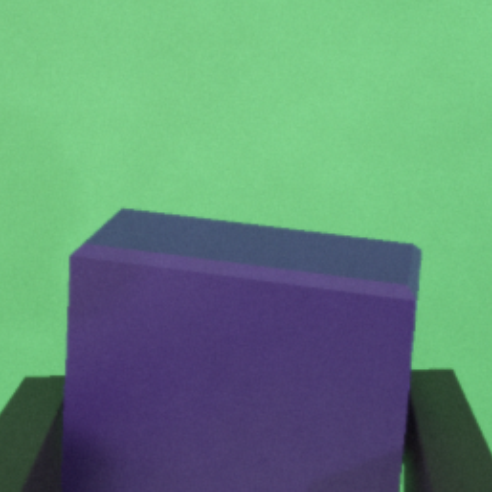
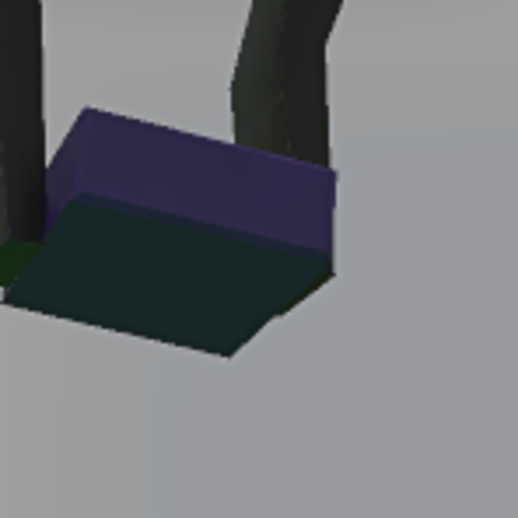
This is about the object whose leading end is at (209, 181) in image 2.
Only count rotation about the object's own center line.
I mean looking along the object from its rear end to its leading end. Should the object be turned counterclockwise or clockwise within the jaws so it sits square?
clockwise
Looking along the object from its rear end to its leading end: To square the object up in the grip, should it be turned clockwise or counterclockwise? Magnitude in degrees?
10° clockwise
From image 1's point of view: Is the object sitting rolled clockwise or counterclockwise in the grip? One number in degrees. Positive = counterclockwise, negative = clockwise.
-10
